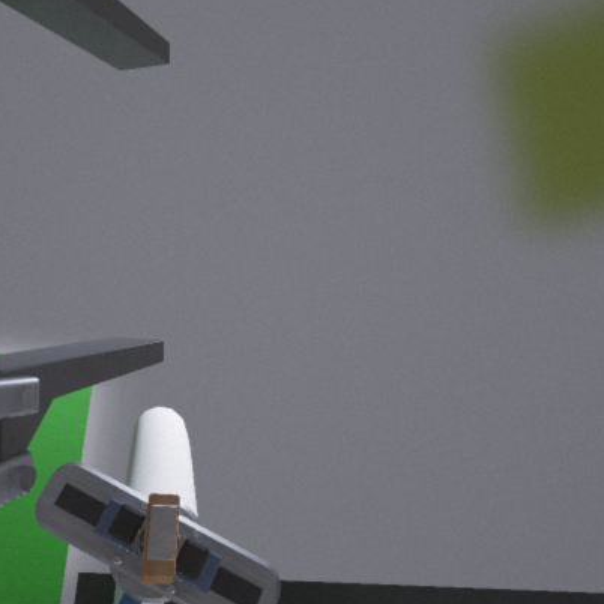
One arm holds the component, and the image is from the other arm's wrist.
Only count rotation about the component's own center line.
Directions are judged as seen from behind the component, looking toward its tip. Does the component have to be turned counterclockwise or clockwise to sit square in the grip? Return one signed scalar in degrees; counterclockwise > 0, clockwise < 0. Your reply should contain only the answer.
23.7

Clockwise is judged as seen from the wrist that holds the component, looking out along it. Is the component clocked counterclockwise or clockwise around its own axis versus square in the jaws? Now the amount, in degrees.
23.7 degrees clockwise
